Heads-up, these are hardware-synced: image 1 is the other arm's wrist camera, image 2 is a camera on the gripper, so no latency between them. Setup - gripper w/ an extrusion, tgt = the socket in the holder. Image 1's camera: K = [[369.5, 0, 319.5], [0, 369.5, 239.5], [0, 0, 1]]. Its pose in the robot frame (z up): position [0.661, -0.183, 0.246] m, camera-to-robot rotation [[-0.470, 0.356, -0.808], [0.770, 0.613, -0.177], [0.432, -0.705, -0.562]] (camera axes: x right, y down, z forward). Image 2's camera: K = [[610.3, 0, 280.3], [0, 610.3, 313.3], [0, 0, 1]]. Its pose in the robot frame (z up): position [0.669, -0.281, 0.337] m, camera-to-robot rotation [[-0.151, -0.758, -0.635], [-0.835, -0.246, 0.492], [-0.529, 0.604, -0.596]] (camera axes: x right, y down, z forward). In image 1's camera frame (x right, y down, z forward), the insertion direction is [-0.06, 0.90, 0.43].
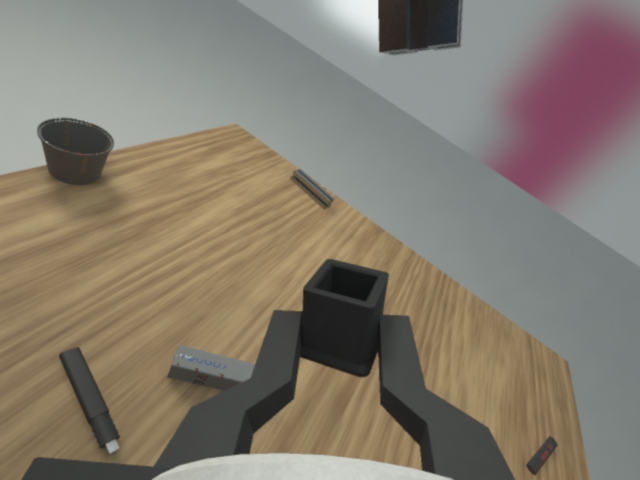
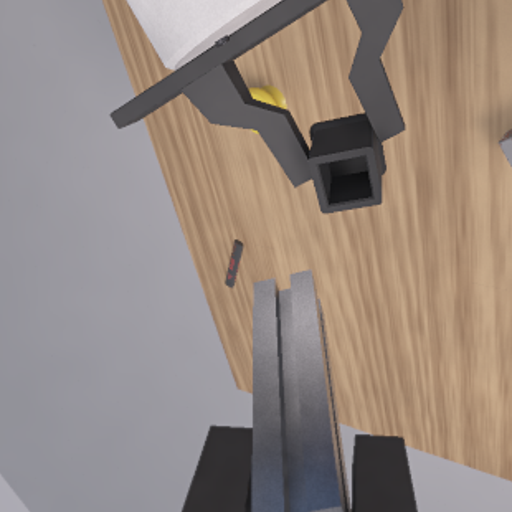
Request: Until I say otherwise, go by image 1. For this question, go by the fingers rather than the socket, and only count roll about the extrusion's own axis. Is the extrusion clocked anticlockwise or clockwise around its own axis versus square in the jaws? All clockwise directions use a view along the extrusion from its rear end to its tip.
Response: Anticlockwise

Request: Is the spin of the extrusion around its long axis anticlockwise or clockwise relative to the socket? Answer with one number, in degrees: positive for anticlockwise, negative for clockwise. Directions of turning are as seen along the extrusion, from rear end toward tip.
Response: 0

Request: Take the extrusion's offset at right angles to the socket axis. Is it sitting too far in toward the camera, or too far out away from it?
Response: Too far in toward the camera

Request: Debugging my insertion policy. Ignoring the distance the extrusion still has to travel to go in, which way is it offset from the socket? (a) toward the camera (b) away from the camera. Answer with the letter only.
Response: a

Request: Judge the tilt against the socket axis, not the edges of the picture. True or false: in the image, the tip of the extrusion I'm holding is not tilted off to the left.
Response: True

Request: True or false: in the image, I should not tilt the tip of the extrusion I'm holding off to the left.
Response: False
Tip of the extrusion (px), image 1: (421,49)
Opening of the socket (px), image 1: (348,280)
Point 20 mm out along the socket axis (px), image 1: (354,220)
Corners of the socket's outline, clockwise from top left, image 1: (332,263), (378,275), (365,300), (315,286)
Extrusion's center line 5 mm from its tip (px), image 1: (422,23)
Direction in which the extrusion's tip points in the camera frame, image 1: [0.08, 0.92, 0.38]
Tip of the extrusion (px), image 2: (289,299)
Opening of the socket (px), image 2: (345,181)
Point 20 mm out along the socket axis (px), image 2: (343,213)
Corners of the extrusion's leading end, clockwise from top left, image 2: (253,282), (311,269), (324,314), (269,326)
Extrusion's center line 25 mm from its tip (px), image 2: (294,366)
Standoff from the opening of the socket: 63 mm
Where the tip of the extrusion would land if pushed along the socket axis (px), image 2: (309,179)
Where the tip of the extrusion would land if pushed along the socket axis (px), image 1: (383,295)

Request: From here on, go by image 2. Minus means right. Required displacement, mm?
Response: -12 mm
